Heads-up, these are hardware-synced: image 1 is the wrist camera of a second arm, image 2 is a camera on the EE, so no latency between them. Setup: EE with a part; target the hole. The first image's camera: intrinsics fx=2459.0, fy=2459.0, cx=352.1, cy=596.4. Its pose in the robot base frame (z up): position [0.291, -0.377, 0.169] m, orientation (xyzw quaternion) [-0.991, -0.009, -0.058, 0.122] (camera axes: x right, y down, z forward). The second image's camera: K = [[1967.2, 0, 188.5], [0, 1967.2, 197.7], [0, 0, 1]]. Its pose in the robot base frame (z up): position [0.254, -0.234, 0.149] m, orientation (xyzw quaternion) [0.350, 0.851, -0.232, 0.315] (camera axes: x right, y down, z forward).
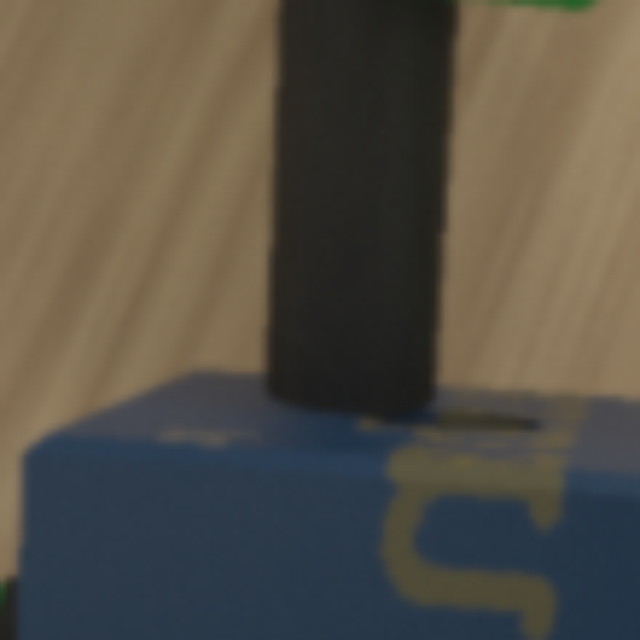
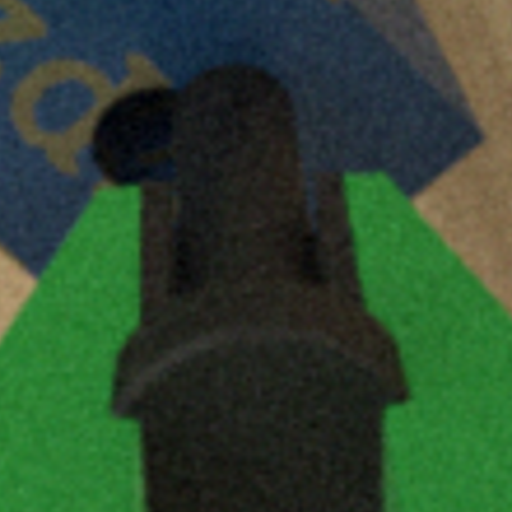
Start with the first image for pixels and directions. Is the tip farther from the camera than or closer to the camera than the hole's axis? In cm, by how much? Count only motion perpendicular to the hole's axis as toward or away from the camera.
0.35 cm farther
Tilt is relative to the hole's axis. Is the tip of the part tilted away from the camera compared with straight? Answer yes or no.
yes
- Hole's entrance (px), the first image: [452, 419]
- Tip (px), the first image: [350, 393]
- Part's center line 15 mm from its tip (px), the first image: [363, 124]
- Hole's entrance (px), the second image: [152, 141]
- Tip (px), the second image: [233, 119]
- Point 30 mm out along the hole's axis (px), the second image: [198, 359]
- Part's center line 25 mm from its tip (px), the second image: [246, 265]
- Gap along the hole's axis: 0.08 cm
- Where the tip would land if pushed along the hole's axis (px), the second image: [232, 114]
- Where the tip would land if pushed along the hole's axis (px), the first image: [349, 407]
